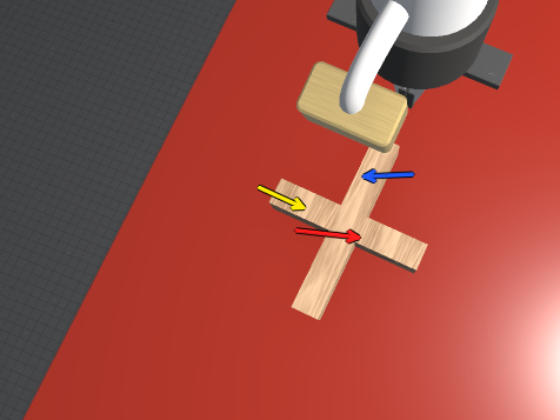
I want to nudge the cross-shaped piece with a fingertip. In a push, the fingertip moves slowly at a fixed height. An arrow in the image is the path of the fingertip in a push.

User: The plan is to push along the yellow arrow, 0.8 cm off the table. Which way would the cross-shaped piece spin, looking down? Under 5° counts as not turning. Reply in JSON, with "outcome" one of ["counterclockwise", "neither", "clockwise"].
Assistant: {"outcome": "neither"}
